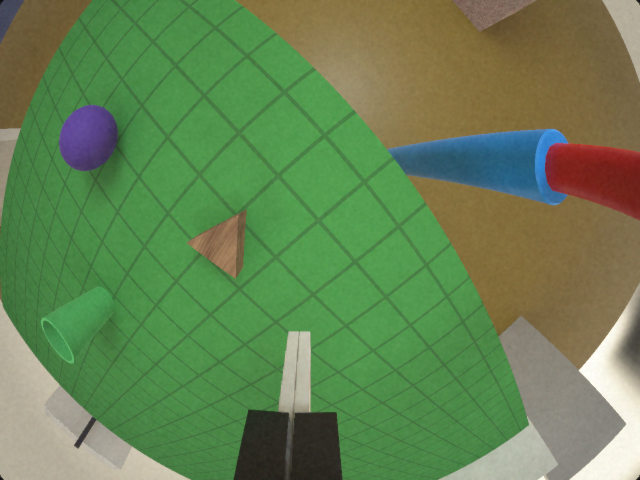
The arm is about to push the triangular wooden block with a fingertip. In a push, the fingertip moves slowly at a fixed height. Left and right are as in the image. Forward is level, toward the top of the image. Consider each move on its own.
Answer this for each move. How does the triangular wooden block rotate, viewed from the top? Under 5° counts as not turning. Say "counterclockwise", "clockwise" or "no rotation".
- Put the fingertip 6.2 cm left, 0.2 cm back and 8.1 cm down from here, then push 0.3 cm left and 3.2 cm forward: counterclockwise
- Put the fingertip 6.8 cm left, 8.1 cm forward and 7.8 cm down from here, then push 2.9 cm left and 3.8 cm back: counterclockwise
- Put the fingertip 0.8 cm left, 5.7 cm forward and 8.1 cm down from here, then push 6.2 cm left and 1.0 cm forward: counterclockwise
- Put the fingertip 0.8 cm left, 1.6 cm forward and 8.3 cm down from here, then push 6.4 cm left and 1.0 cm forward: clockwise
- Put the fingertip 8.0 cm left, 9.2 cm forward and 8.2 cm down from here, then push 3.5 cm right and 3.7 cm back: clockwise
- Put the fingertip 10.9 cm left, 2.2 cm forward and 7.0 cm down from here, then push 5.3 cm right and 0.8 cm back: counterclockwise
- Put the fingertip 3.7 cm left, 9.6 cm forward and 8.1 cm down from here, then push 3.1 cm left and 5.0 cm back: clockwise
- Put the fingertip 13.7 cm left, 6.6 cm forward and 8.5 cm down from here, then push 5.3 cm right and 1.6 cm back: counterclockwise
